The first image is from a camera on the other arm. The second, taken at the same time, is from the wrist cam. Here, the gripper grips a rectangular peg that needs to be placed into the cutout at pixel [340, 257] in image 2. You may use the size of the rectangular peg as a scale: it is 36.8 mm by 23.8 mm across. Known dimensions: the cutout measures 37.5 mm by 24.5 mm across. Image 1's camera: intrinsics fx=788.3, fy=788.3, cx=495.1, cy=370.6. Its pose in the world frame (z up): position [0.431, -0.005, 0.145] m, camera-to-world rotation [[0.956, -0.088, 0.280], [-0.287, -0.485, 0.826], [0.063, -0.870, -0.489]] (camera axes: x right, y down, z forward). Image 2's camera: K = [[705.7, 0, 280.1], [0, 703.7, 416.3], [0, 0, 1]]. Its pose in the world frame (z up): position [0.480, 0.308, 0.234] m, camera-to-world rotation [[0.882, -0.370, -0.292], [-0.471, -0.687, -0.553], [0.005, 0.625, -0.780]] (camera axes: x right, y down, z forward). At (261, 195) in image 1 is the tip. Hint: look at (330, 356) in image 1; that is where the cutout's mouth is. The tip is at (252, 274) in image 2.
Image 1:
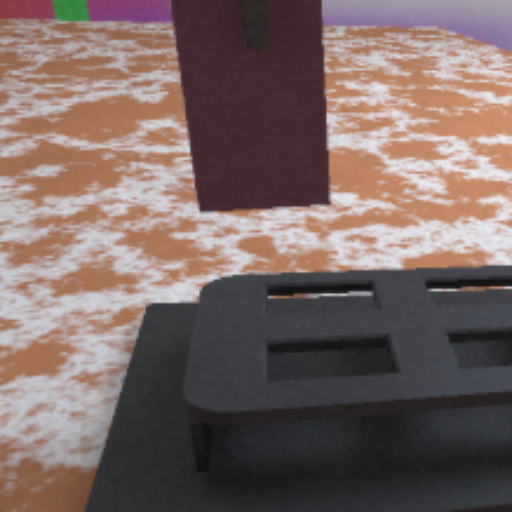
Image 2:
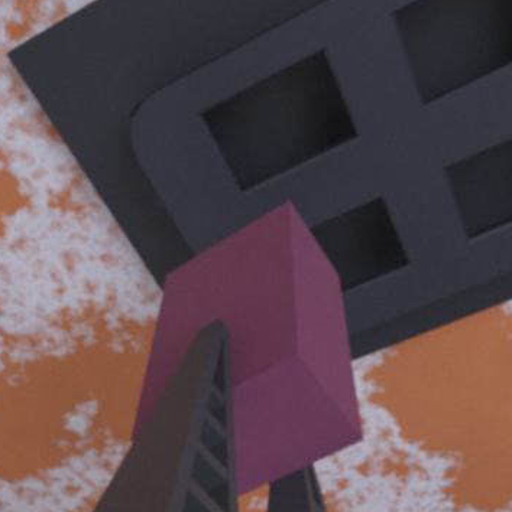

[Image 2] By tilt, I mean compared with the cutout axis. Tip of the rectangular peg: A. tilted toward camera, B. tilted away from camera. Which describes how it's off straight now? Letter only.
A
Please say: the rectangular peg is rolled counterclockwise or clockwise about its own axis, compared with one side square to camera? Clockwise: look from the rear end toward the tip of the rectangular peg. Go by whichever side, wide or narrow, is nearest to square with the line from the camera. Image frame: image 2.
Counterclockwise
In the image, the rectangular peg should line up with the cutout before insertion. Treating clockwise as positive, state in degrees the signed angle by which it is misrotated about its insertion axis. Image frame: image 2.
-7°
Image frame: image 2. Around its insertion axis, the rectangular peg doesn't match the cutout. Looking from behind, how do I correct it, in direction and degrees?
Clockwise by 7°
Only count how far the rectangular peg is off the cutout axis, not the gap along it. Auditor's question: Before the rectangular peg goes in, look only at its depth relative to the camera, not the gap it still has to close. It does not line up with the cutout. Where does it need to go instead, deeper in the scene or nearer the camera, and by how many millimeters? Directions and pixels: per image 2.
Deeper in the scene, 18 mm
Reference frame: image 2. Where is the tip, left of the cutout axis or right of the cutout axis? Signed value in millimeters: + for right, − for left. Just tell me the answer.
-25
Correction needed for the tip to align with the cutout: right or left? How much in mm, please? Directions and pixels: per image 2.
25 mm right
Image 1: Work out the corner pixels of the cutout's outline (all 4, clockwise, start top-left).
(266, 341), (386, 334), (397, 371), (266, 380)
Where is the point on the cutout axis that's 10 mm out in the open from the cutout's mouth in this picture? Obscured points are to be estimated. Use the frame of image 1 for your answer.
(329, 326)
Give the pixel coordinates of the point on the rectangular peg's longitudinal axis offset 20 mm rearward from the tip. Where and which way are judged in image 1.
(255, 127)
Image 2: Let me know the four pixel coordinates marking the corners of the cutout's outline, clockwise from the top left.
(270, 249), (382, 198), (409, 265), (302, 310)
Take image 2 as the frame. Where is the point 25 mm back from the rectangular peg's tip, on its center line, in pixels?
(251, 329)
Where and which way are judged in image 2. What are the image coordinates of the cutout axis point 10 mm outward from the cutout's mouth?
(343, 272)
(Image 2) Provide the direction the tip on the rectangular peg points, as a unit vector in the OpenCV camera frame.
[-0.01, -0.65, 0.76]
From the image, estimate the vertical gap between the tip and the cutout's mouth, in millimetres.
42
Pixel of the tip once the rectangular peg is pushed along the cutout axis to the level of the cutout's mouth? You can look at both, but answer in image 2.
(256, 209)
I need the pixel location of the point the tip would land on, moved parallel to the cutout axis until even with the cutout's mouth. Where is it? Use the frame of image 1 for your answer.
(272, 322)
